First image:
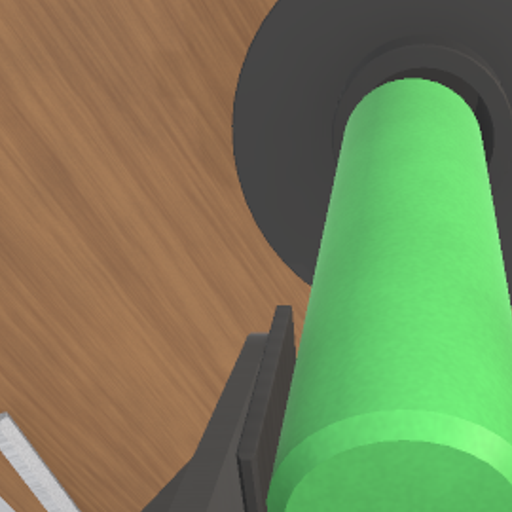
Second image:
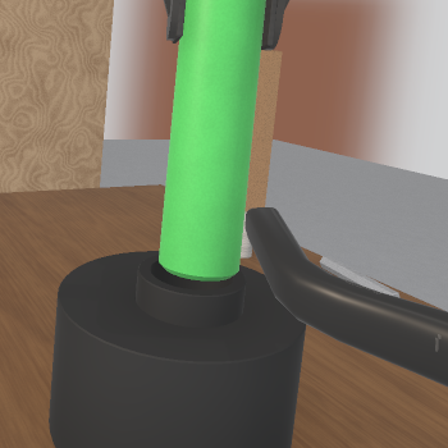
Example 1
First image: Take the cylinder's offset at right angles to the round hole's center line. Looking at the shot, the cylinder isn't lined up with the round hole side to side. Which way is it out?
Left
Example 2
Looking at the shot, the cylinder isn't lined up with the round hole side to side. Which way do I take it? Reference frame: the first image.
Right
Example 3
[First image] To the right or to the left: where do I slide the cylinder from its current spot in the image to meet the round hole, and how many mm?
To the right, 2.2 mm
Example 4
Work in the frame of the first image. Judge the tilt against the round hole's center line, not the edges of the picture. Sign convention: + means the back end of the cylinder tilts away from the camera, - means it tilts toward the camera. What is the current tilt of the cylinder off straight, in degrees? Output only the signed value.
+4.2
